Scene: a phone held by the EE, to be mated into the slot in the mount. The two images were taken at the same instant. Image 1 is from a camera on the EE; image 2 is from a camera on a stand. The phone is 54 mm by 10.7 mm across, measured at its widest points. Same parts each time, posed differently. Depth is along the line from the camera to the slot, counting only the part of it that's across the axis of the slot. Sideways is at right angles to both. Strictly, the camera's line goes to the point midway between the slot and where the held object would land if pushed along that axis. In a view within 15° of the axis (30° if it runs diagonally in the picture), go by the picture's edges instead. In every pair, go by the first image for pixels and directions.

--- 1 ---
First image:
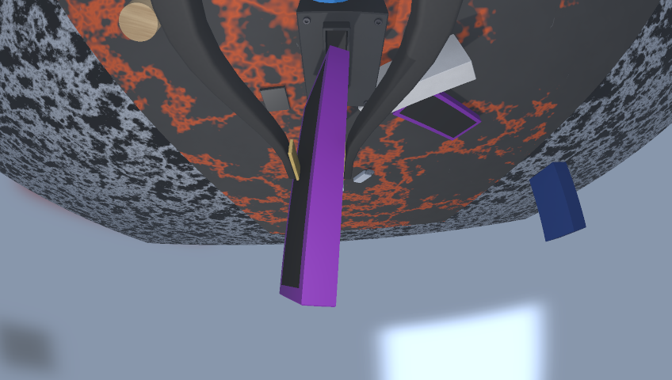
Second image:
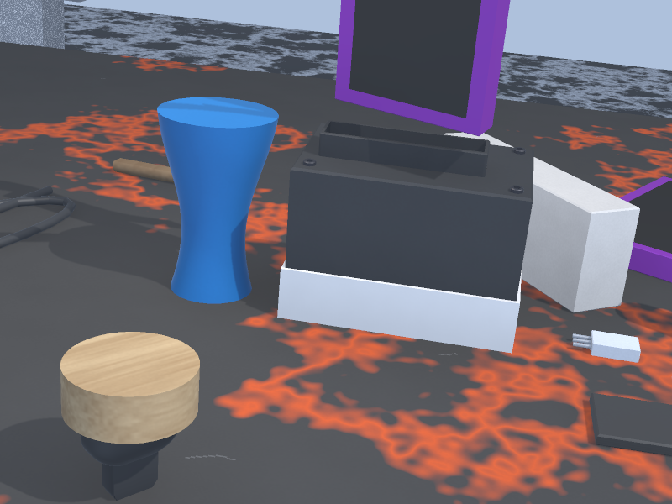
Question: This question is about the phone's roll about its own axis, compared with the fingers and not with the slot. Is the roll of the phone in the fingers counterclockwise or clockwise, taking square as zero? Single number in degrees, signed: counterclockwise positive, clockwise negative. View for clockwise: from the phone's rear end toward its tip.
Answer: -20

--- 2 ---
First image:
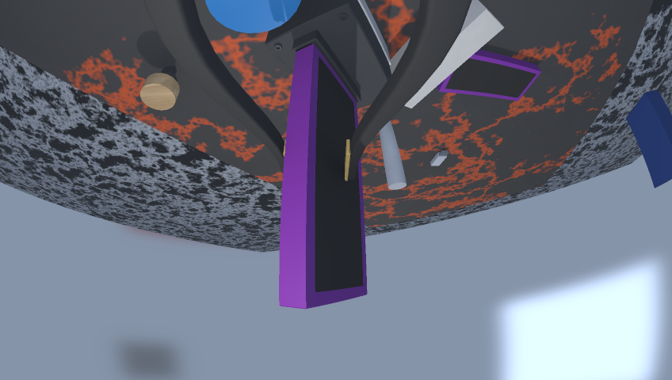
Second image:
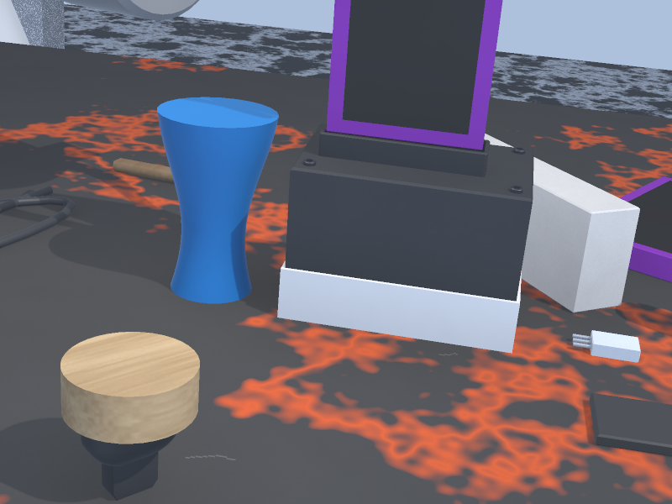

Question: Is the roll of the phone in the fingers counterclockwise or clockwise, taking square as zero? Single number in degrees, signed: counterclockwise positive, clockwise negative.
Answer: 27

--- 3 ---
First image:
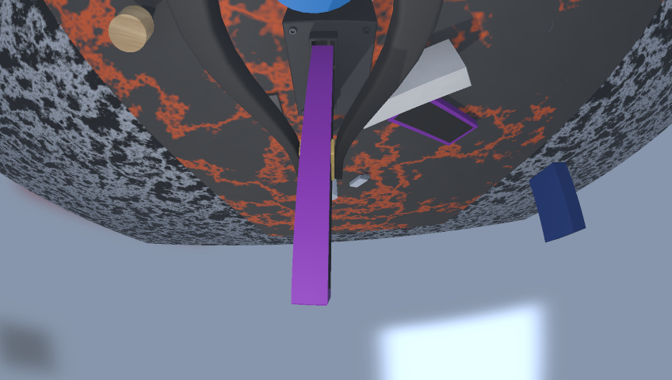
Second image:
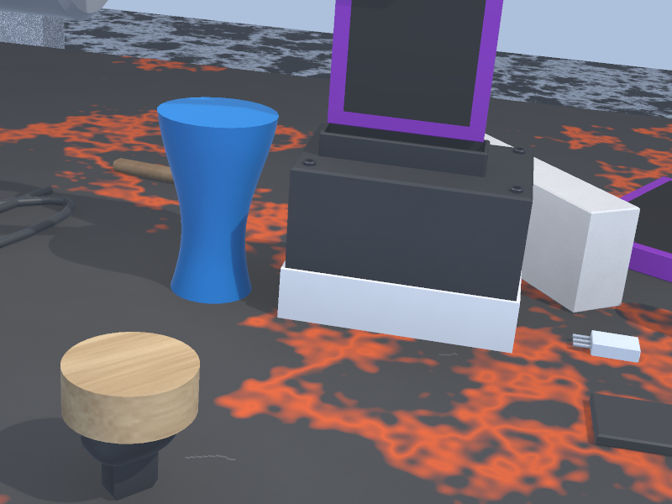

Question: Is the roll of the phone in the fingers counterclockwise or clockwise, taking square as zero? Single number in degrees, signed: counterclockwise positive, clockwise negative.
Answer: 0

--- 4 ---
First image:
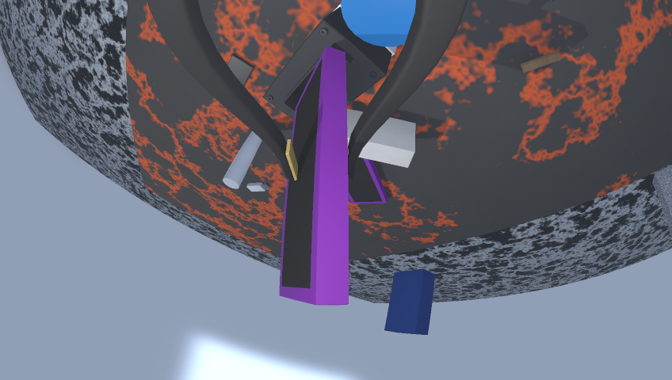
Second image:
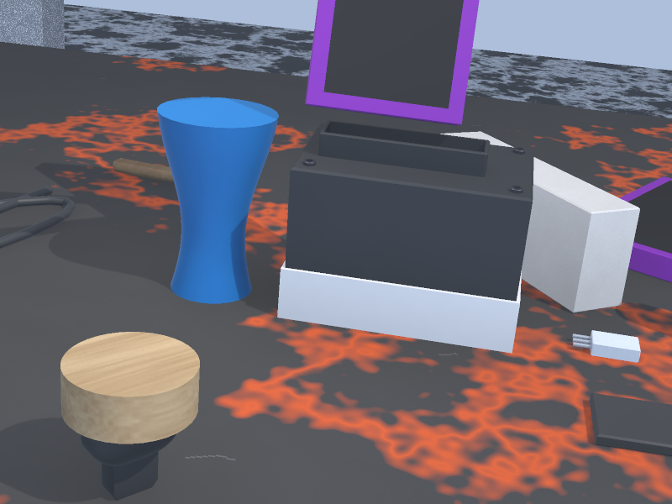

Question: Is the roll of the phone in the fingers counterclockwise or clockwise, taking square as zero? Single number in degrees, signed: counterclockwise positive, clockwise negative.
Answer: -24

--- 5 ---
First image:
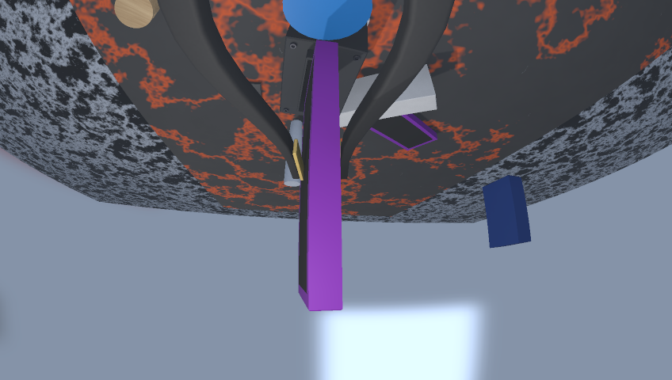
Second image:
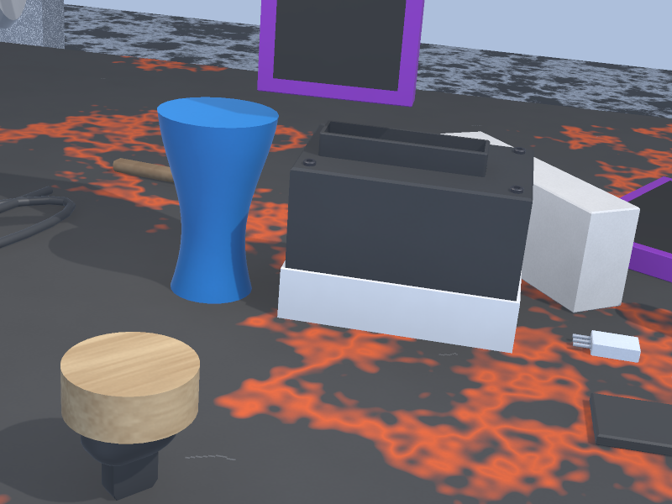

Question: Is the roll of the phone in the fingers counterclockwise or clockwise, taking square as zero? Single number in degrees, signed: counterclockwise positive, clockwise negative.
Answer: -12

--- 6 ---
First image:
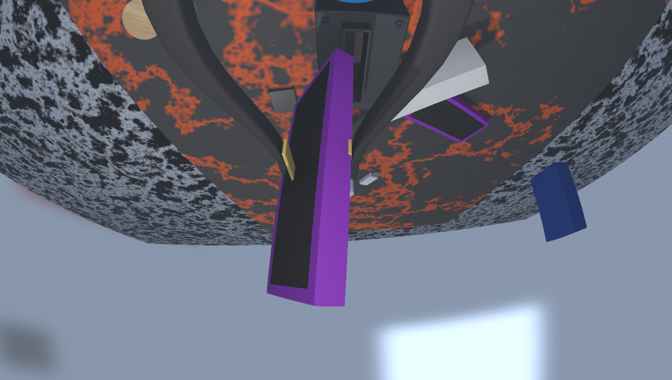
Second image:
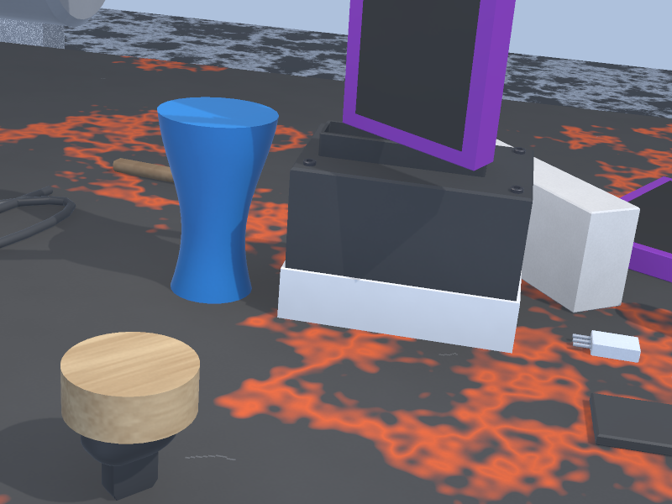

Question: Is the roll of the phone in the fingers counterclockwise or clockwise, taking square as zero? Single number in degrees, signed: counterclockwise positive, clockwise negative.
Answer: -30
